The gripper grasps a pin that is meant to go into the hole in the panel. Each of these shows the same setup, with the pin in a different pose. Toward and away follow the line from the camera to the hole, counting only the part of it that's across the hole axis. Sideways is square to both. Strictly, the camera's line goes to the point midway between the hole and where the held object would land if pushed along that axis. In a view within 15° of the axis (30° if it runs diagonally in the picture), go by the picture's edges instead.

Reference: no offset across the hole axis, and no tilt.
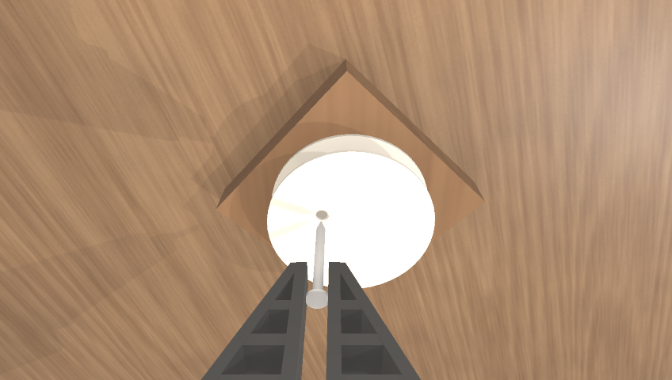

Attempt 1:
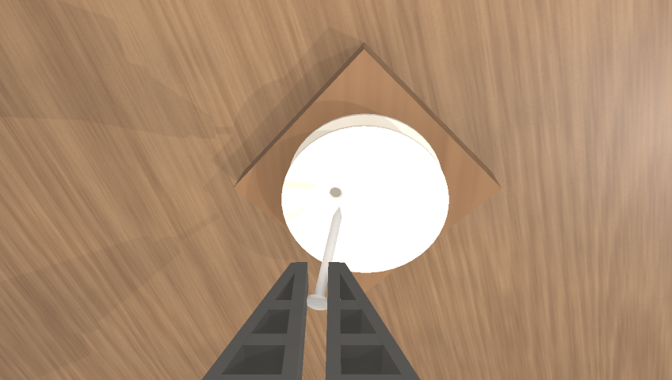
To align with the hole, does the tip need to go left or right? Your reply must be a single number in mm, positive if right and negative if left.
-2

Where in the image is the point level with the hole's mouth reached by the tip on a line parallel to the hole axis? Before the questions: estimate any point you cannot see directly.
(341, 193)

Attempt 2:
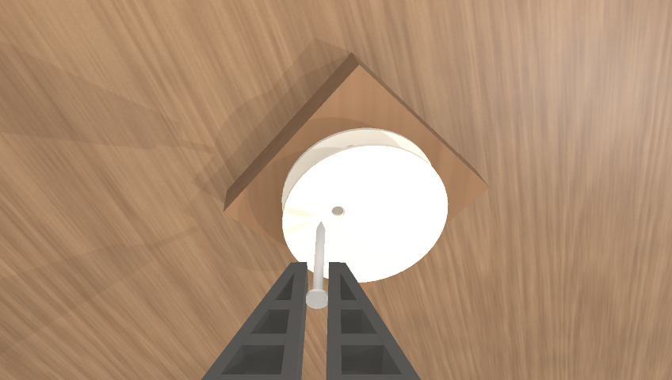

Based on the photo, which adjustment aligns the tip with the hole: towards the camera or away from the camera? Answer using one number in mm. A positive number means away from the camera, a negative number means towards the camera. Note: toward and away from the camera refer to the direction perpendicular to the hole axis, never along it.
-1

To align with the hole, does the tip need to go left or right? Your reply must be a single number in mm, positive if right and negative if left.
6

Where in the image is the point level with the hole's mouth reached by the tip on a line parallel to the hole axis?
(320, 217)

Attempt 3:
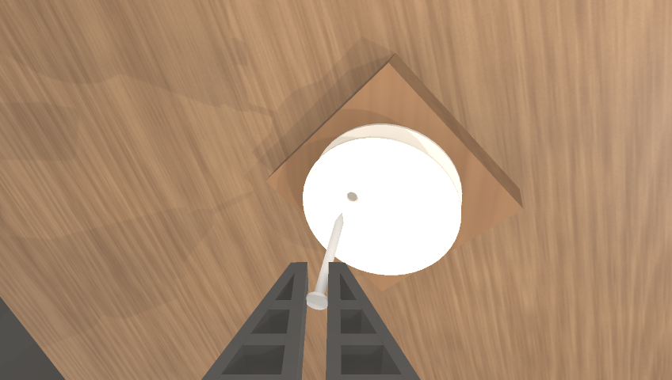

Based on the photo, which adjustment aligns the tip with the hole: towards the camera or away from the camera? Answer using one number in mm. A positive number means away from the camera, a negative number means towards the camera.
3

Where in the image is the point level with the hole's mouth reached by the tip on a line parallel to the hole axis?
(353, 190)

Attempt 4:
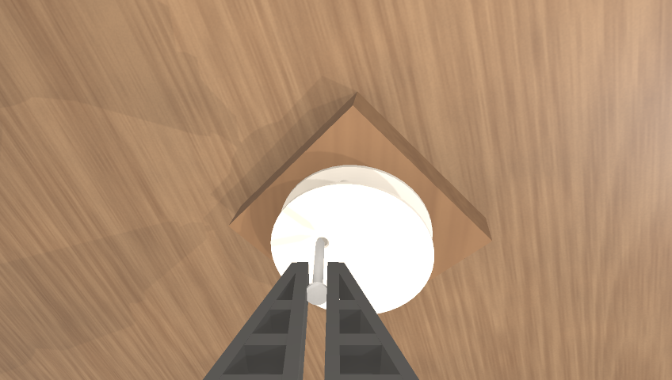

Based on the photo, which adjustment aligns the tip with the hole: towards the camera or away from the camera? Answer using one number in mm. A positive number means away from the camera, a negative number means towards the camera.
4

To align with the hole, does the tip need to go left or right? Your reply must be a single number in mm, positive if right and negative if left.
1

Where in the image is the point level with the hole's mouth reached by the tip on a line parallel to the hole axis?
(322, 232)

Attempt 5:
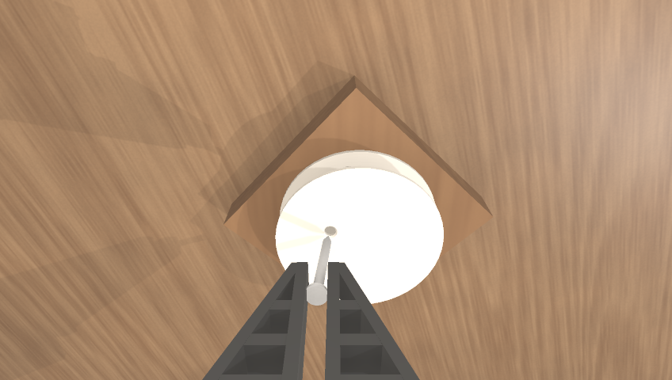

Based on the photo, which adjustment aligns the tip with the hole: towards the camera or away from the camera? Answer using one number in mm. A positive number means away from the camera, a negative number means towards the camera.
-1

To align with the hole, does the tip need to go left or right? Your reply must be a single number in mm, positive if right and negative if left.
1

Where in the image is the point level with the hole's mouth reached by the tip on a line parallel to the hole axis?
(328, 234)

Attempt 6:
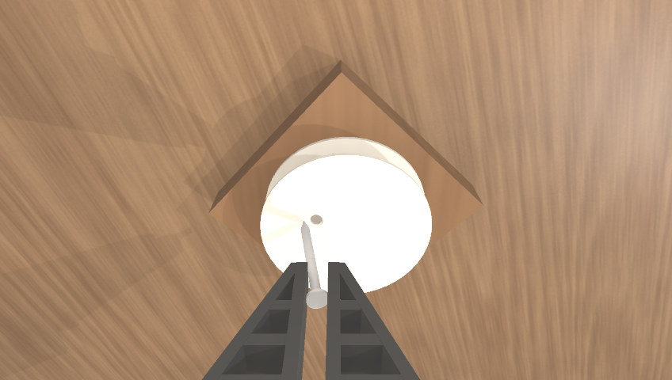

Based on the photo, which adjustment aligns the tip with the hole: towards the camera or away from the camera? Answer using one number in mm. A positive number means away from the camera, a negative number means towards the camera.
-1

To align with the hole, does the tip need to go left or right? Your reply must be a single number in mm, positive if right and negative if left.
4

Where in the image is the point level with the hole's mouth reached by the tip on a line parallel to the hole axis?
(303, 221)

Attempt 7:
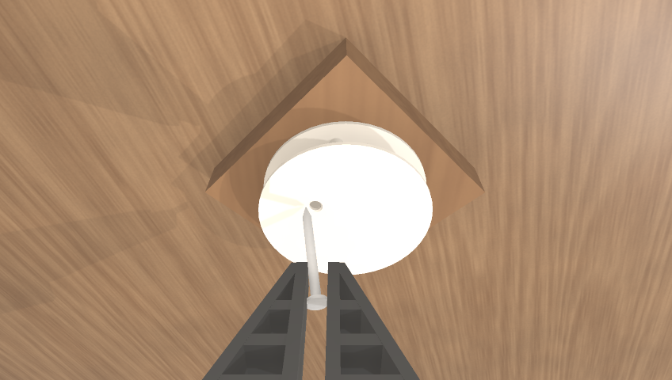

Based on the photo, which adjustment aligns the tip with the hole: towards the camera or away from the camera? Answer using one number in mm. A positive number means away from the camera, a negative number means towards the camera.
0

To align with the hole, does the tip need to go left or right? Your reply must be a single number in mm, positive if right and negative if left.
3

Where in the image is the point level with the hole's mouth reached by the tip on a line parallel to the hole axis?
(306, 205)
